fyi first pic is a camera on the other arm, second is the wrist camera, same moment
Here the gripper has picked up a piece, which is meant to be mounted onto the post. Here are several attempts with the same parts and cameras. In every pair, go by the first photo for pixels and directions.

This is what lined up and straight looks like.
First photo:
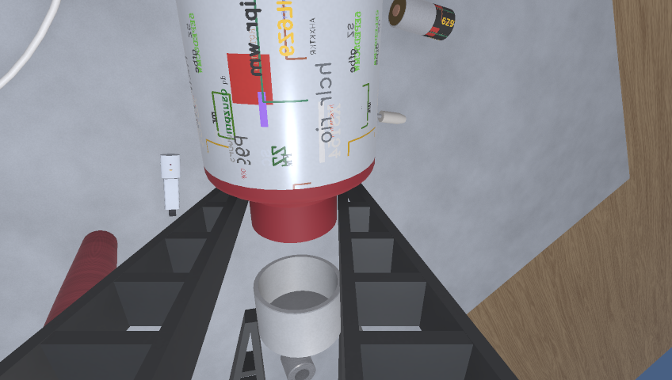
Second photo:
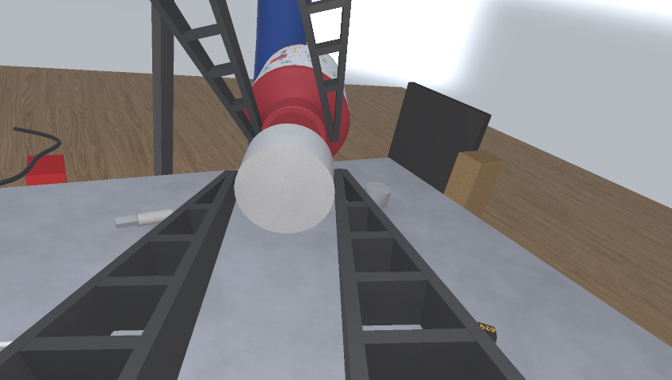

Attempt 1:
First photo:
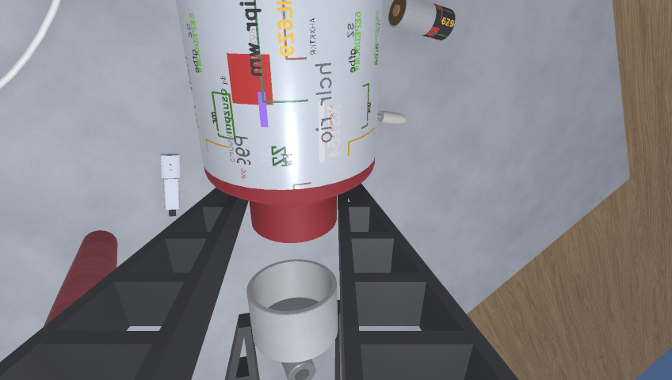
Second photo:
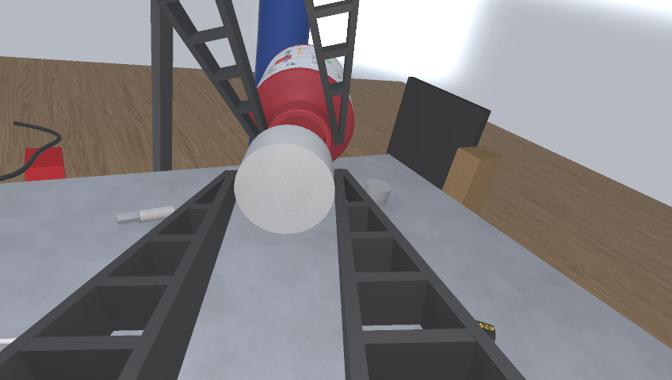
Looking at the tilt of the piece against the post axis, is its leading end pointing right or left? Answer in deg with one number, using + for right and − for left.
-1

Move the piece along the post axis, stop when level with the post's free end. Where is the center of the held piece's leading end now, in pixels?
(287, 222)

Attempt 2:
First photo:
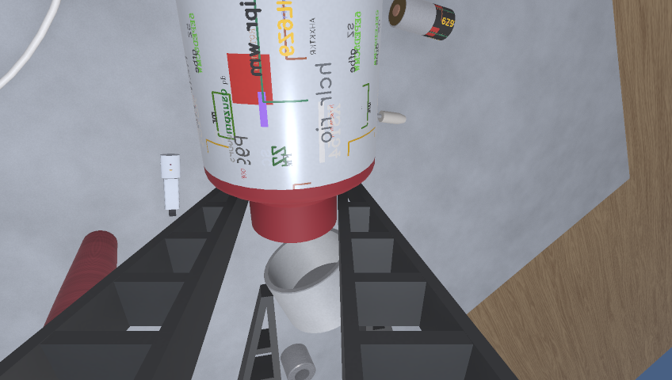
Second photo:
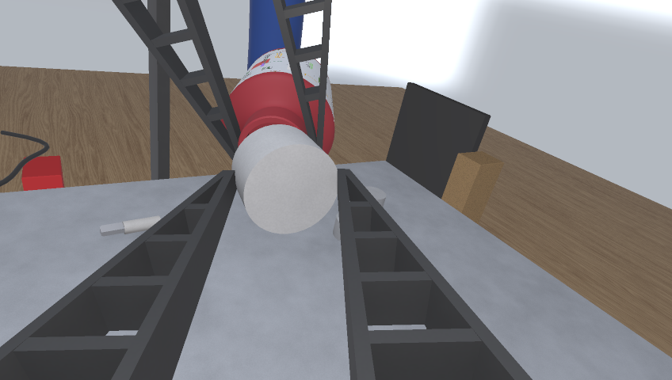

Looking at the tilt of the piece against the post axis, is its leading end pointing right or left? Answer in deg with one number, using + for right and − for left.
-22

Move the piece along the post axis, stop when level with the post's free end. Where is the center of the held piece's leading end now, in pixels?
(303, 219)

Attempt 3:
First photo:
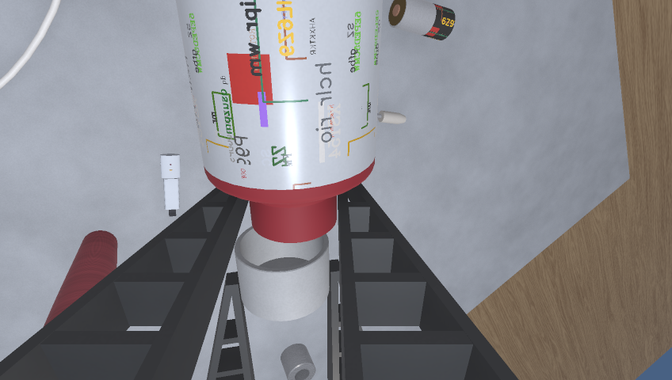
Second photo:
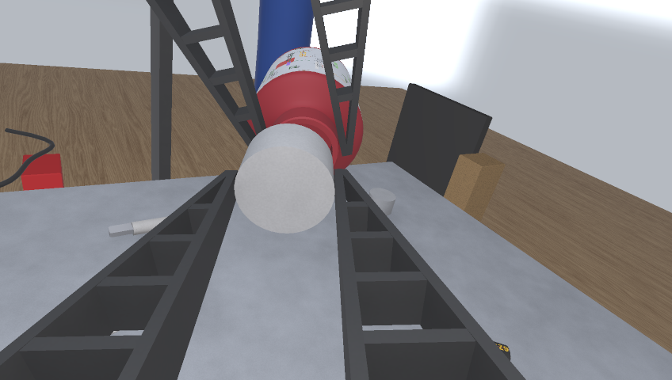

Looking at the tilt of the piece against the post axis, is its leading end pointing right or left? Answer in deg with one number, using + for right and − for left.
0

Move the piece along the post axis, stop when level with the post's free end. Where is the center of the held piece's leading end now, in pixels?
(280, 219)

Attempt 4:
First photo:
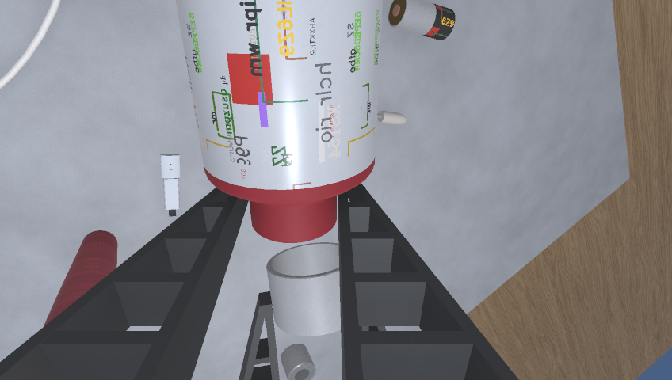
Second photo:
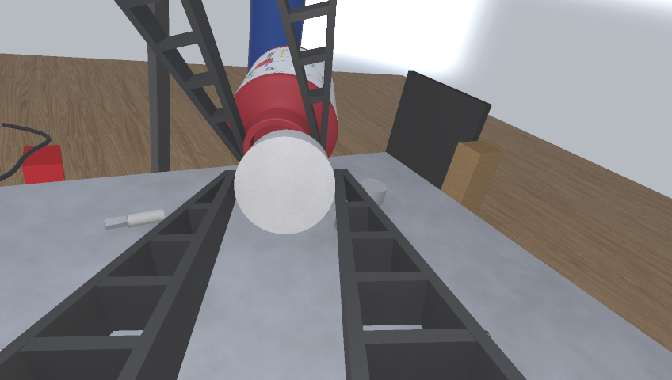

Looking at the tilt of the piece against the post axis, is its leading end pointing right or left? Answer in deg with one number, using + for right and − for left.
-5

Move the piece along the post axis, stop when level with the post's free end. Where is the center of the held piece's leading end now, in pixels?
(309, 216)

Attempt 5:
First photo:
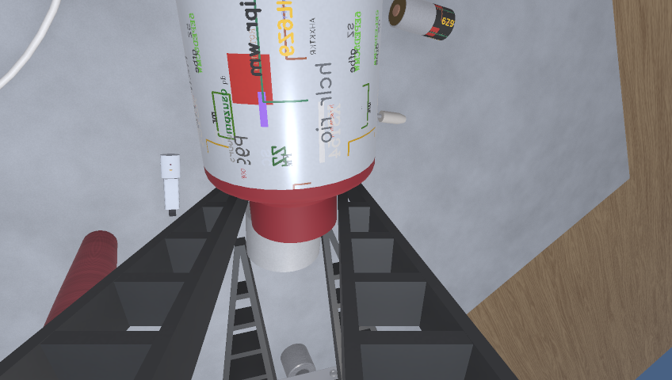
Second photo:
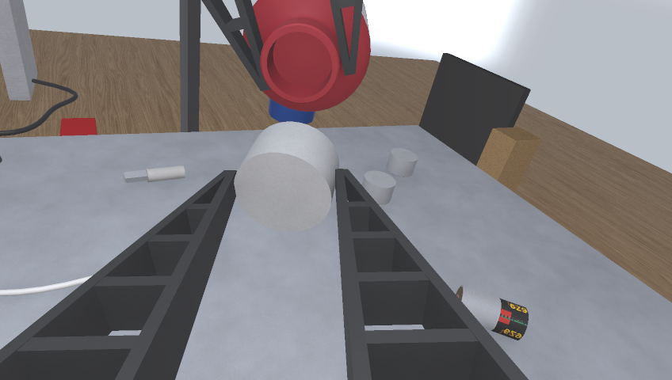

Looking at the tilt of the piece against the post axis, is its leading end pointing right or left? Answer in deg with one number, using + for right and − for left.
5

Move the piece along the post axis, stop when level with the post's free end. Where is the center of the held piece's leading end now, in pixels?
(282, 180)
